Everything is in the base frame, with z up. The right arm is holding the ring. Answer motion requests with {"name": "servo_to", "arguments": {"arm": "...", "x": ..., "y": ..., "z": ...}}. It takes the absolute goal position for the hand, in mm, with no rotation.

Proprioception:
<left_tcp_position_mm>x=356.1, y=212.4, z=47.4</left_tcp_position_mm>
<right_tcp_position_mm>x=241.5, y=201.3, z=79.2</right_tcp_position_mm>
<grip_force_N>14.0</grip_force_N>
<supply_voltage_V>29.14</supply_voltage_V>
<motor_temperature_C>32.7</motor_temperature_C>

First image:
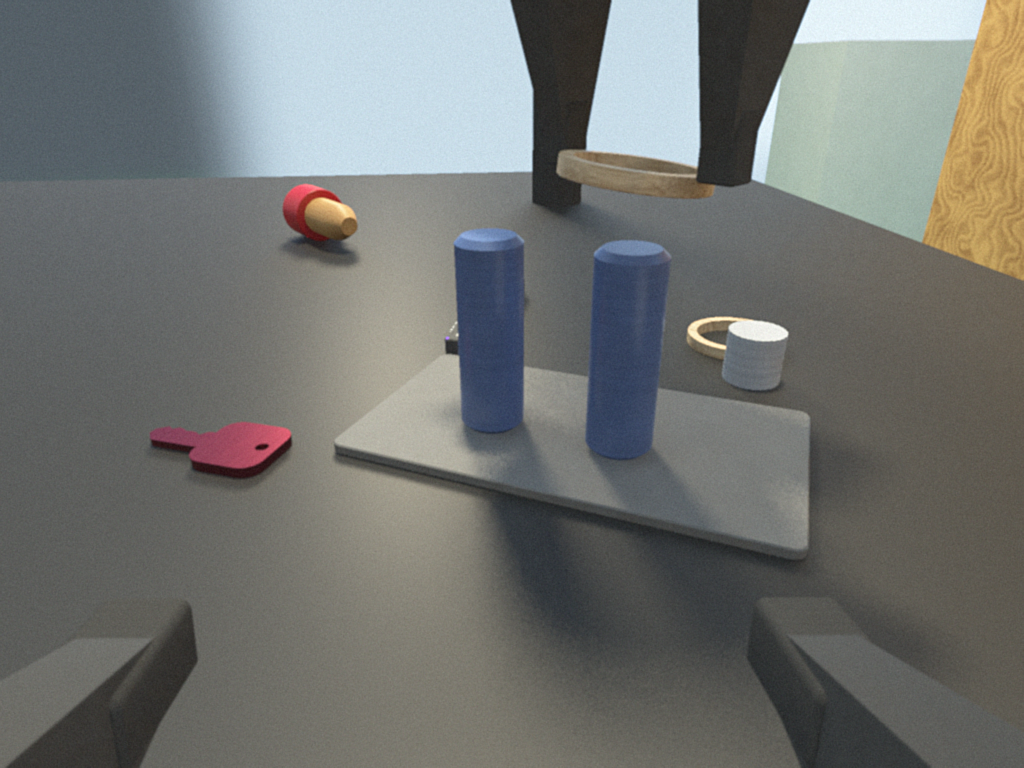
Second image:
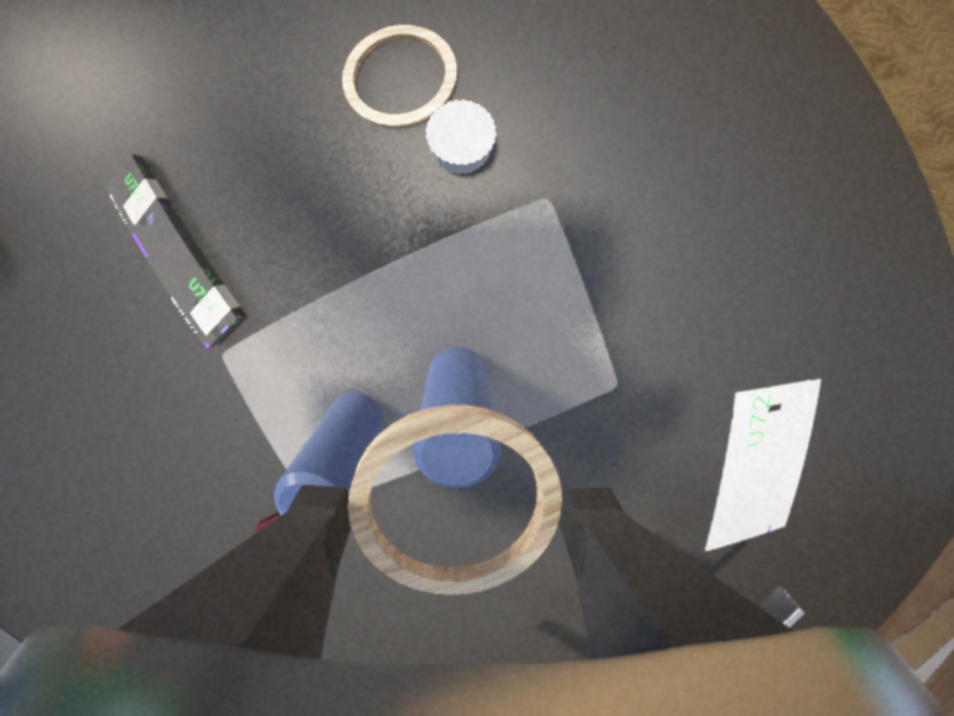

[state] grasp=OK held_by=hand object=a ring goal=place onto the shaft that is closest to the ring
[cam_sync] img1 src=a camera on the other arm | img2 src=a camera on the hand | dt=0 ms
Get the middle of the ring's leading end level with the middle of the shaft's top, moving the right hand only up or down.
{"name": "servo_to", "arguments": {"arm": "right", "x": 241.5, "y": 201.3, "z": 63.5}}
